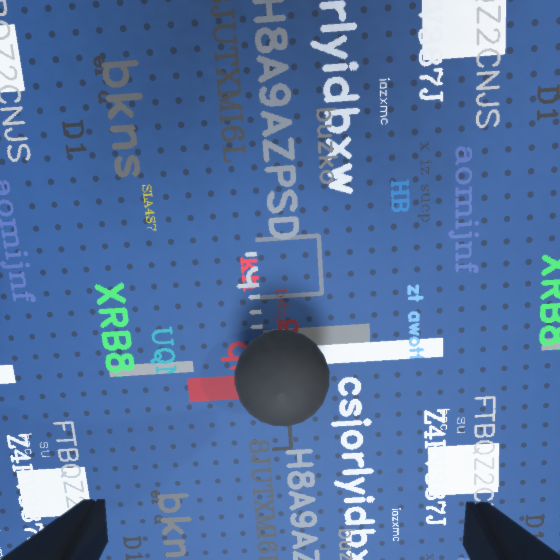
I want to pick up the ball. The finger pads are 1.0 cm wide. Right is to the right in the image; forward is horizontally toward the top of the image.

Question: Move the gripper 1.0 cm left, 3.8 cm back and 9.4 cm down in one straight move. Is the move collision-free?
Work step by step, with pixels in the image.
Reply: Path of the gripper's tip: [284, 520] to [261, 451]
Height above the table: 10.1 cm to 0.8 cm
Nothing is in the way.
Answer: Yes

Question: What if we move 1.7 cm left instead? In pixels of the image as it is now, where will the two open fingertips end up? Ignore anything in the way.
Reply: [27, 518] and [382, 521]

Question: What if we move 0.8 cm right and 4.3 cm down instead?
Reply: [185, 424] and [441, 425]

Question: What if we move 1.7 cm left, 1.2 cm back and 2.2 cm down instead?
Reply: [72, 504] and [362, 506]

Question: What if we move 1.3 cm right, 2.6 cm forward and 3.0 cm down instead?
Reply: [191, 353] and [481, 354]

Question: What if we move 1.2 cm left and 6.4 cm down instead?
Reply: [137, 393] and [360, 394]
